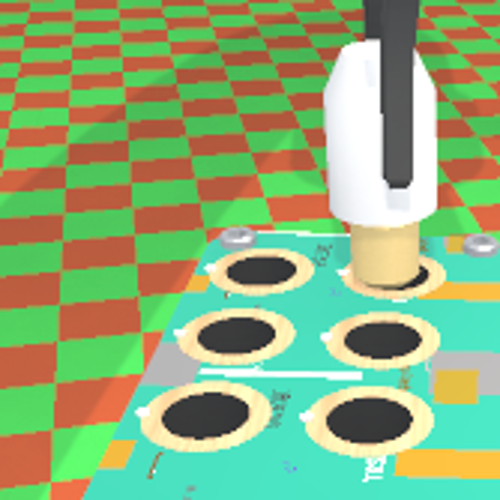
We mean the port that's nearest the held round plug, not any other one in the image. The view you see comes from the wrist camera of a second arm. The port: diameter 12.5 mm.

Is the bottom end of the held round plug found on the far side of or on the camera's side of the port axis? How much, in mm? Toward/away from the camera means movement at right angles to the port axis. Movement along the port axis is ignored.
3.4 mm to the camera's side

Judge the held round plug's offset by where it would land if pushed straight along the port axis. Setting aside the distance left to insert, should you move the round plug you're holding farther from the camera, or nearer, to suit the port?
Farther

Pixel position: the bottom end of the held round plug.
(386, 279)

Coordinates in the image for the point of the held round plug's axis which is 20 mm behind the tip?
(382, 172)

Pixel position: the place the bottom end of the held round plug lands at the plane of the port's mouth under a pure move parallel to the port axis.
(386, 283)

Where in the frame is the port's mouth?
(394, 274)

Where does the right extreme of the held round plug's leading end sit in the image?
(409, 278)

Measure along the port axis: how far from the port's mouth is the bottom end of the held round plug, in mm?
0.8 mm

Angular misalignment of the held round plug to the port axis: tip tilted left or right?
Right

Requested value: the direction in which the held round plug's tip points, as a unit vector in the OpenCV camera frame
[0.00, 0.91, 0.41]

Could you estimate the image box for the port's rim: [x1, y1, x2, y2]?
[358, 259, 429, 290]

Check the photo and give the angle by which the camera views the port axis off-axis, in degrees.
63.5

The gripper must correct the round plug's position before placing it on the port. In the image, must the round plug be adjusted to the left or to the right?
To the right

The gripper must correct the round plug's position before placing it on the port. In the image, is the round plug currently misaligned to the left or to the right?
To the left
